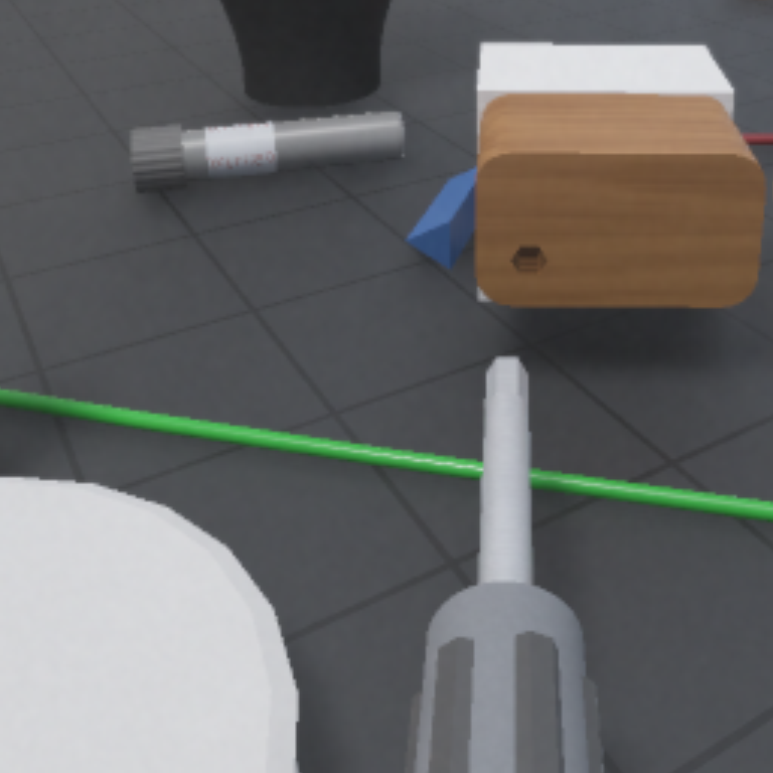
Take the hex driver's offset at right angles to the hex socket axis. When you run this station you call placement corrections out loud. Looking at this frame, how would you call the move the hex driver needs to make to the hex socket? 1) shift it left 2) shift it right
2
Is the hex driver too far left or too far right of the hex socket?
left
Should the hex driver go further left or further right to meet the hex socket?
right
